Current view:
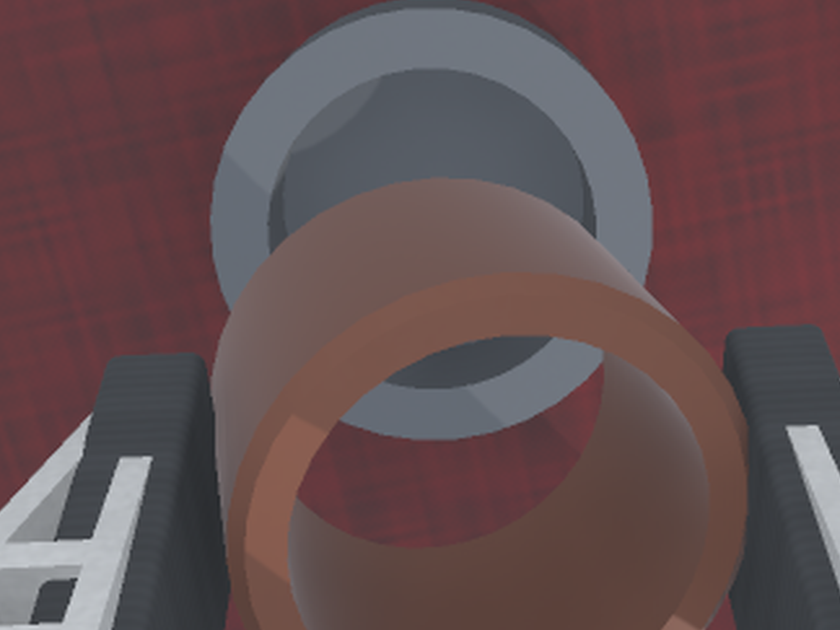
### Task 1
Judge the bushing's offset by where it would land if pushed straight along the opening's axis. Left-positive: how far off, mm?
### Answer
-1 mm
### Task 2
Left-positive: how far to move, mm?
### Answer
1 mm
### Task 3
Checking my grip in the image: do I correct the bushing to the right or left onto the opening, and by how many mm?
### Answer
Left, 1 mm
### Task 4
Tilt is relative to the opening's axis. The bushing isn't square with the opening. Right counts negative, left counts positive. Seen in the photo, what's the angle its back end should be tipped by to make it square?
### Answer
11°
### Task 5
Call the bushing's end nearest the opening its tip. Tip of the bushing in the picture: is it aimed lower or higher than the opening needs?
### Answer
higher
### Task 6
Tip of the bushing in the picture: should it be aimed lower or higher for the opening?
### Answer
lower
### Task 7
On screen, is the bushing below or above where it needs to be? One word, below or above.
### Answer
below
